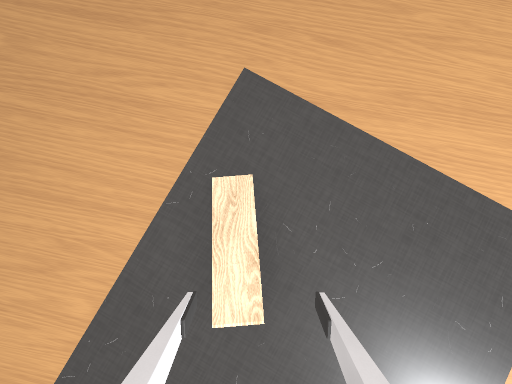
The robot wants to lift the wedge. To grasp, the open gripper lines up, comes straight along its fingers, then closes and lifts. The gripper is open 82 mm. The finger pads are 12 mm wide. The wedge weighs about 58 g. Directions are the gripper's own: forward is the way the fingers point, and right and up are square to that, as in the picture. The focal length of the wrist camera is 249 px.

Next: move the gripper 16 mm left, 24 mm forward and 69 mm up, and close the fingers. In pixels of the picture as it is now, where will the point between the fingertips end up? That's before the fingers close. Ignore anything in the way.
(234, 195)

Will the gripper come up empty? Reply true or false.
true
